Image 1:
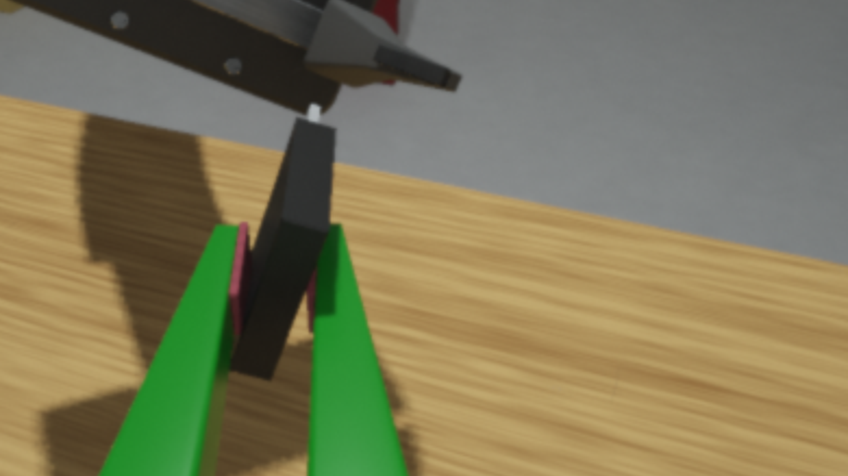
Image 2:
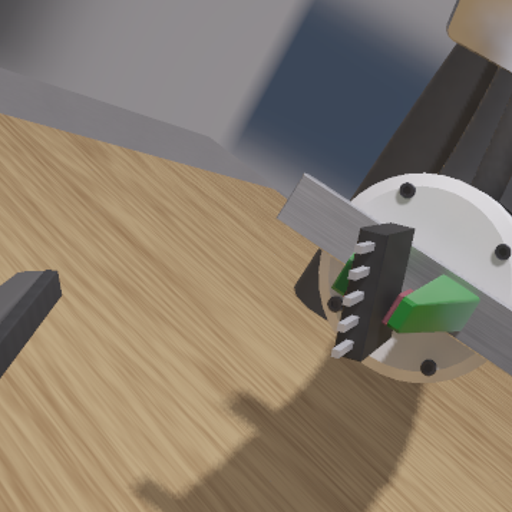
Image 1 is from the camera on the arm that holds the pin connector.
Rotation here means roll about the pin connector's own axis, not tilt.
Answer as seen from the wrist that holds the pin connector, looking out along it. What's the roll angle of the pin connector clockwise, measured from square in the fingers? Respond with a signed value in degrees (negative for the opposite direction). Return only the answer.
19
